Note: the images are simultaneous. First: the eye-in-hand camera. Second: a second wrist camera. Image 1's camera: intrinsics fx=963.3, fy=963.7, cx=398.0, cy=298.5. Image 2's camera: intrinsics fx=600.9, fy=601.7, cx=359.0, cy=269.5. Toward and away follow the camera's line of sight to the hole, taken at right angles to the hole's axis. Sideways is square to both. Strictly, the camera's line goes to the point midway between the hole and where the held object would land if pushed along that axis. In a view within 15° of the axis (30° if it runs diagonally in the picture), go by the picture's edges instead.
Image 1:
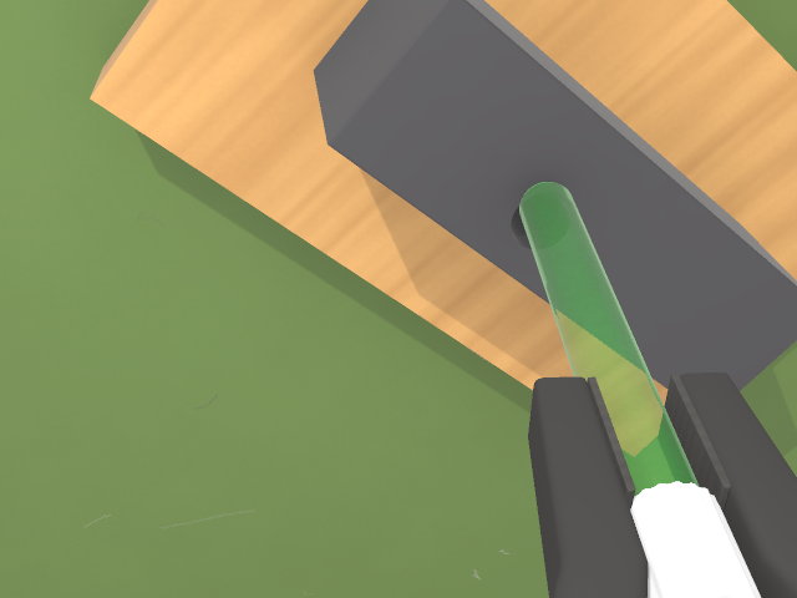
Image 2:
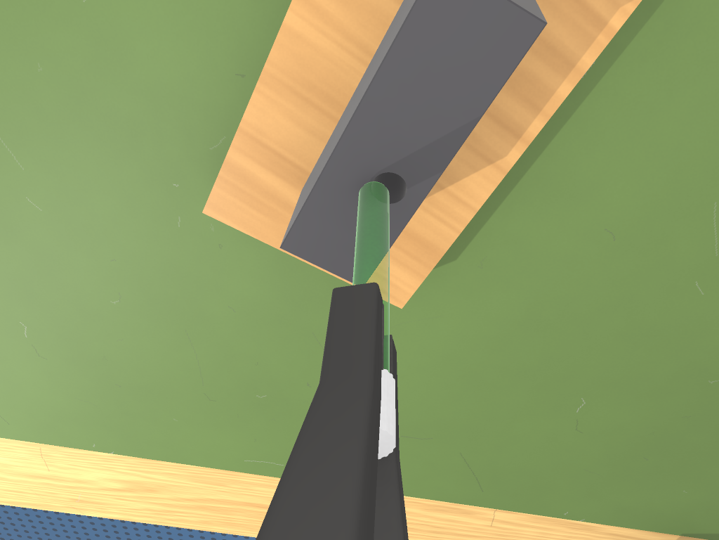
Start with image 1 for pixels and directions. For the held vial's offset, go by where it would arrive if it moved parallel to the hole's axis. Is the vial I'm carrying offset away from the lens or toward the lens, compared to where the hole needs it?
It's offset toward the lens.
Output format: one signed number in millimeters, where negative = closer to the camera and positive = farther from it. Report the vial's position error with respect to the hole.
-3
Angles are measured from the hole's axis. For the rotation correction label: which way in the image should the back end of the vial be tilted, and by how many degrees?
Right, 5°
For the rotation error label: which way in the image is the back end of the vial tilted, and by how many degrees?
Left, 5°
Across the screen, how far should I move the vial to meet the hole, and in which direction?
2 mm to the left
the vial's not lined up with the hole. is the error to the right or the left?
to the right
